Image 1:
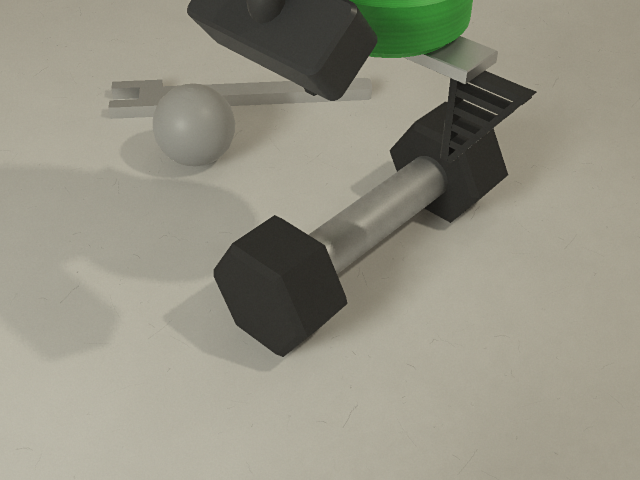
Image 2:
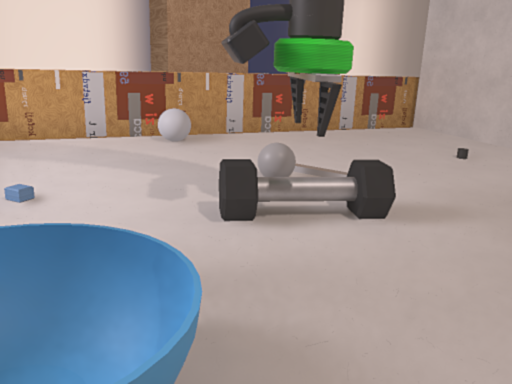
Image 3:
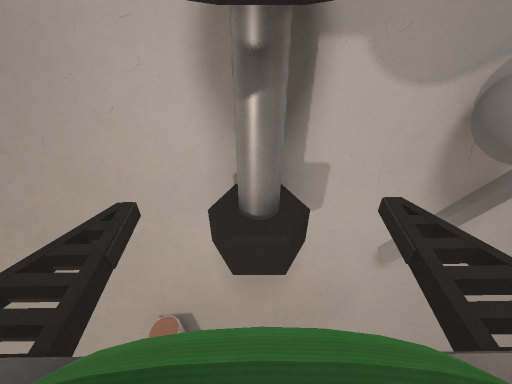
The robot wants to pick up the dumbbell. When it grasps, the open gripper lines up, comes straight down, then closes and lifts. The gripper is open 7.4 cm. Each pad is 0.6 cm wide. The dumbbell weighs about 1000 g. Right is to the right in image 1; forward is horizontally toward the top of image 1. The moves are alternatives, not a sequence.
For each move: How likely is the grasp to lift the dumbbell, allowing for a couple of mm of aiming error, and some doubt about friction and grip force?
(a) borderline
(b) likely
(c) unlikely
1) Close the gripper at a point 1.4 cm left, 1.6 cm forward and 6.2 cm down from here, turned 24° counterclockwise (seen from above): a
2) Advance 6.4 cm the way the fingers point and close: b
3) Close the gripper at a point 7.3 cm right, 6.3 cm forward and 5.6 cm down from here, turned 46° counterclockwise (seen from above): c
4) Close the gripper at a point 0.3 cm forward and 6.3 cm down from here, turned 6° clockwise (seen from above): b
